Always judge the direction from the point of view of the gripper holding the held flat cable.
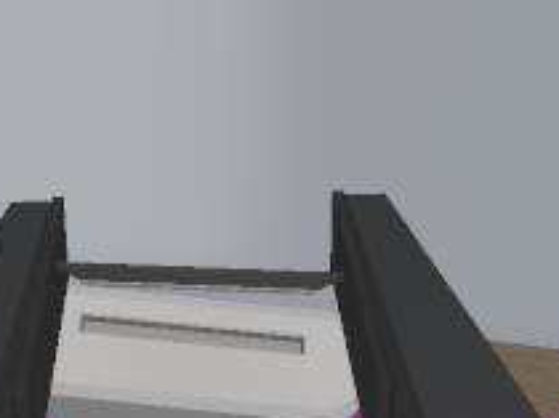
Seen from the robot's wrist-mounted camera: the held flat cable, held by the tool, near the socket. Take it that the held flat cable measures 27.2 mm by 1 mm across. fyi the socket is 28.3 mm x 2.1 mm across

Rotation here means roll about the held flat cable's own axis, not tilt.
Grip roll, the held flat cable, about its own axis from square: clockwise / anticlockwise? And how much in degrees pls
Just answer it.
Clockwise, 3.5°

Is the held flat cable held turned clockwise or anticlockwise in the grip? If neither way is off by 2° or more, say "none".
Clockwise
